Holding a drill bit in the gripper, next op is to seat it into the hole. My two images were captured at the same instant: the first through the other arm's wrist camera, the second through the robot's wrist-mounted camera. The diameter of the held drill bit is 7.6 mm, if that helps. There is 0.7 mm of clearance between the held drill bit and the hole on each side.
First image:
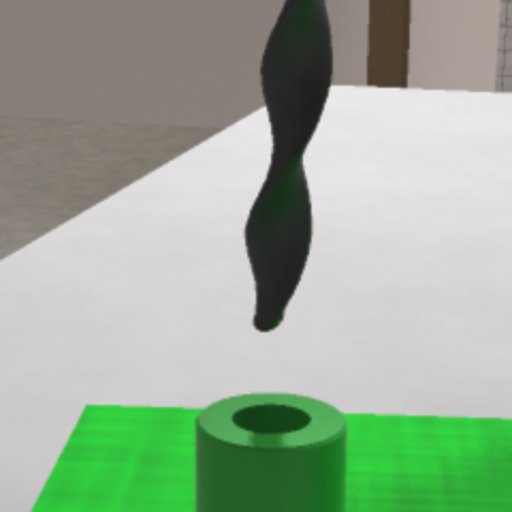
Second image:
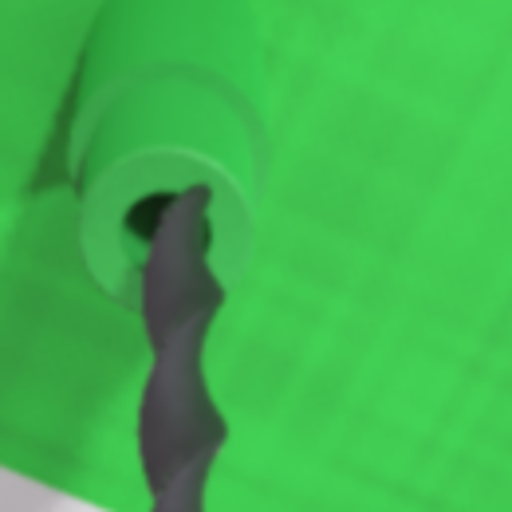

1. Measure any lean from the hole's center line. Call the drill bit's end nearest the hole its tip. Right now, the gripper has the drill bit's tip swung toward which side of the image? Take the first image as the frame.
Left

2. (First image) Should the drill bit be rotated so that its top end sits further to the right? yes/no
no

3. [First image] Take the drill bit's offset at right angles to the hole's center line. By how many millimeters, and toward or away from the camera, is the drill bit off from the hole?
6.2 mm away from the camera.

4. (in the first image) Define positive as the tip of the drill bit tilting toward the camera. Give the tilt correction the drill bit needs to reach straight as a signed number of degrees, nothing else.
11.4
